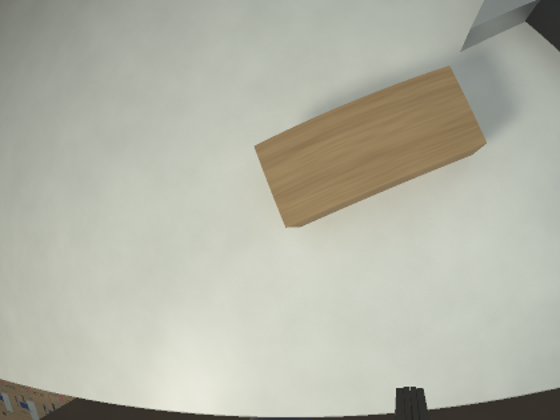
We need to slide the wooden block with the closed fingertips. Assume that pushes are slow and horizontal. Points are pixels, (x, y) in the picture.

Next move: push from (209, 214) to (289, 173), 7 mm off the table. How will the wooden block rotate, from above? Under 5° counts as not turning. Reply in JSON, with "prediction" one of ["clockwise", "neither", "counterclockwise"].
{"prediction": "neither"}
